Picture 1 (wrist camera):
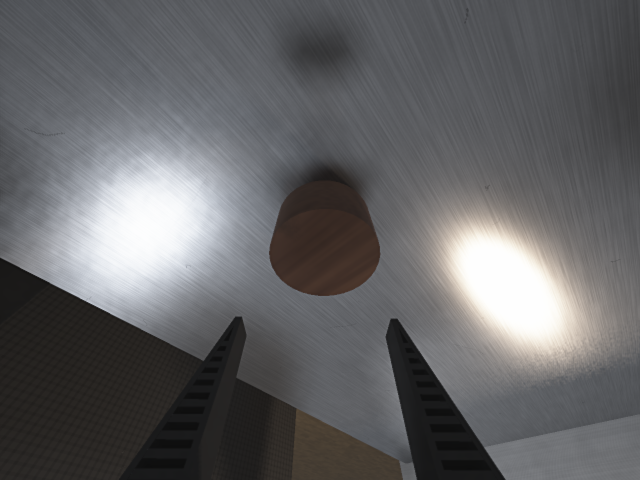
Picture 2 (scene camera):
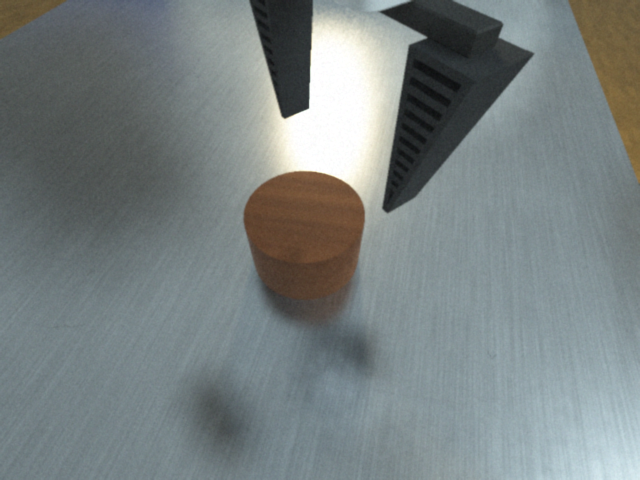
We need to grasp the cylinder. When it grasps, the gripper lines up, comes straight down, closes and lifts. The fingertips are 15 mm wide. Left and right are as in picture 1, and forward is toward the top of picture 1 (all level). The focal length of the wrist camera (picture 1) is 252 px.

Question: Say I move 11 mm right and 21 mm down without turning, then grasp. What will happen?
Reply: The fingers miss it, and close on air.

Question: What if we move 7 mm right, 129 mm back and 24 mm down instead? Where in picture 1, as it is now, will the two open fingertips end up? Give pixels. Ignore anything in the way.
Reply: (285, 395) and (367, 395)

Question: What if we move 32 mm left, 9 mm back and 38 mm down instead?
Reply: (212, 284) and (323, 285)

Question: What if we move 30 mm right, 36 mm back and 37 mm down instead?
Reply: (309, 312) and (411, 313)

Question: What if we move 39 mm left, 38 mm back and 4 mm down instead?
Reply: (192, 360) and (311, 361)
